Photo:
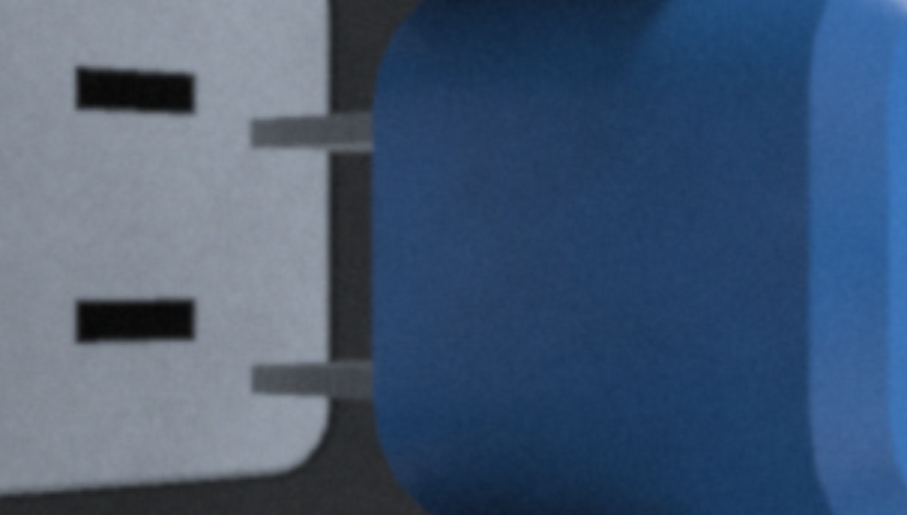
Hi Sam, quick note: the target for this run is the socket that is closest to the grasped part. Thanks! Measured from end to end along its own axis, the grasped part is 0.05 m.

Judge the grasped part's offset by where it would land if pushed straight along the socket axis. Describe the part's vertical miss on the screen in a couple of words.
Too far down

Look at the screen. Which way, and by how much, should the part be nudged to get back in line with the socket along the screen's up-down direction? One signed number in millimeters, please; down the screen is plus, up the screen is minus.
-3 mm

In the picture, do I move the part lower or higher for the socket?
Move it higher in the picture.

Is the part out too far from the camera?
Yes

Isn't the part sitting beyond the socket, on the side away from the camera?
Yes

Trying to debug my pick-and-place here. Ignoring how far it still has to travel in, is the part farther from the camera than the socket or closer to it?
Farther
